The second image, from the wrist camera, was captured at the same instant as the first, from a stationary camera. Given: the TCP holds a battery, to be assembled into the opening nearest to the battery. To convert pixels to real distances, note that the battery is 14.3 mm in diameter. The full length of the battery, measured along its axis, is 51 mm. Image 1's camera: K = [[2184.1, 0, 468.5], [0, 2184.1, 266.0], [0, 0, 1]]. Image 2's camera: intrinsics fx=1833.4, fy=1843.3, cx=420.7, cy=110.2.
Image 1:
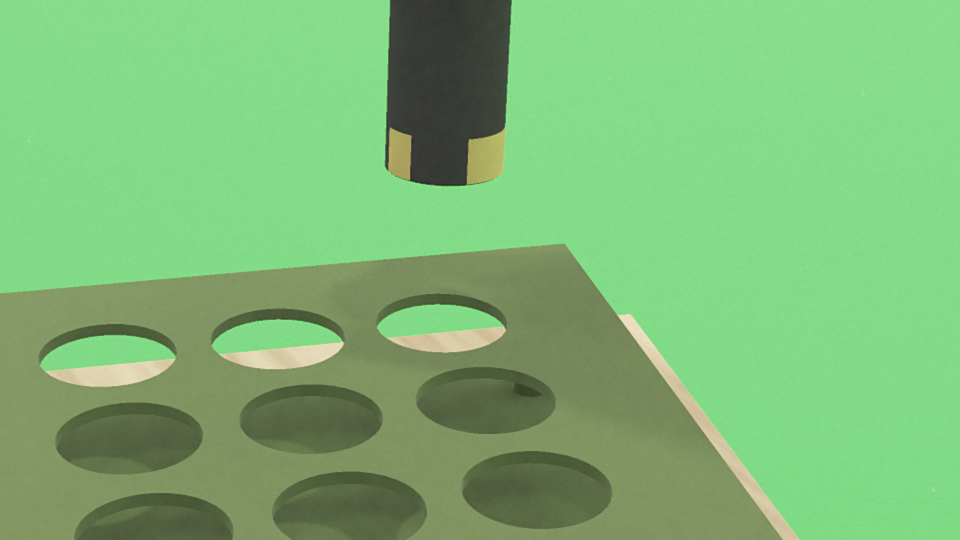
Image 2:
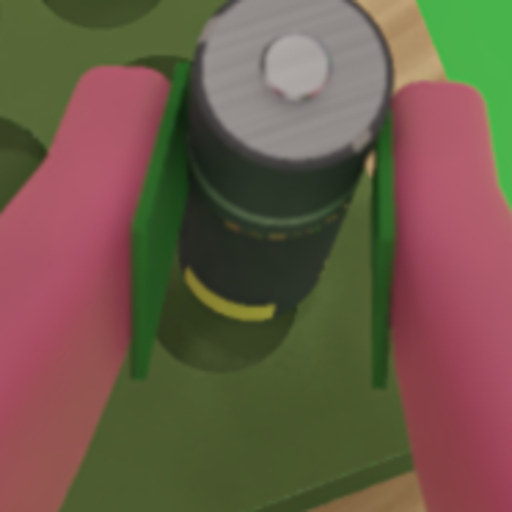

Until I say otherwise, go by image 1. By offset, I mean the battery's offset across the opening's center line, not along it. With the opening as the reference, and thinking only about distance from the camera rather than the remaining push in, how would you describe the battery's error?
Further from the camera than the target

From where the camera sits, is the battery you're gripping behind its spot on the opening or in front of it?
Behind

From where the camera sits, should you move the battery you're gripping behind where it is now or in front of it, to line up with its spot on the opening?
In front

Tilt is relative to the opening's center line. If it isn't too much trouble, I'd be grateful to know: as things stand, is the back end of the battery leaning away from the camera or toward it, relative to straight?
Away

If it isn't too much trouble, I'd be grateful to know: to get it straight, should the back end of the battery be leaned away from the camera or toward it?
Toward

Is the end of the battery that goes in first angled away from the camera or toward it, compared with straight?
toward
